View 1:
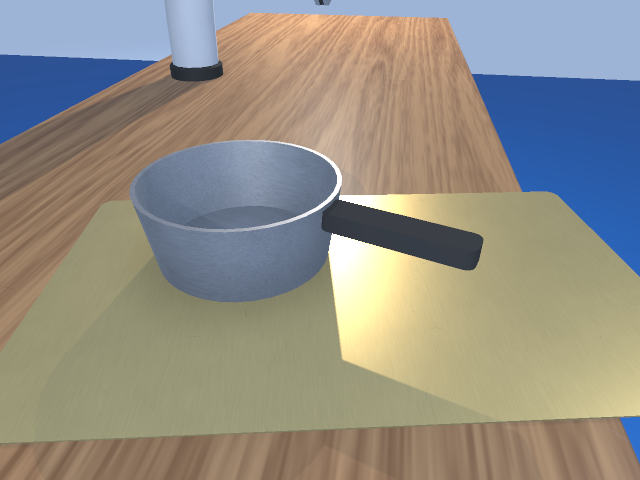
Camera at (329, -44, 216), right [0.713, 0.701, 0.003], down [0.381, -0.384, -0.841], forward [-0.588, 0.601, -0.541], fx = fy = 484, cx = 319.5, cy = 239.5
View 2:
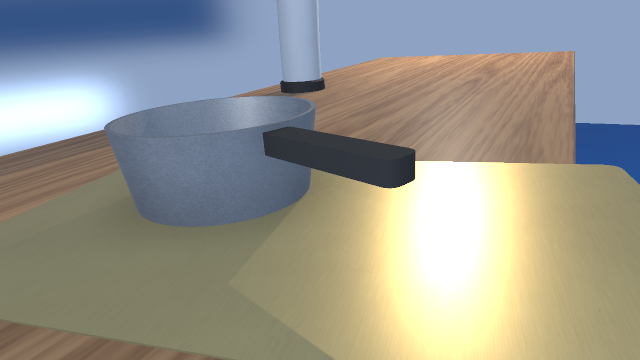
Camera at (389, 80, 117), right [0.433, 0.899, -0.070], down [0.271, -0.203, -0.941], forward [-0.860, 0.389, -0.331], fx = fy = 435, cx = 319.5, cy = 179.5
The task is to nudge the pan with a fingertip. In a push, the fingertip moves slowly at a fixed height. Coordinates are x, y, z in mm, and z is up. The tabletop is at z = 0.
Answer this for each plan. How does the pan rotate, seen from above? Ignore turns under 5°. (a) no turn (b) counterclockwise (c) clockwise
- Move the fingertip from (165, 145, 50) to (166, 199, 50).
b
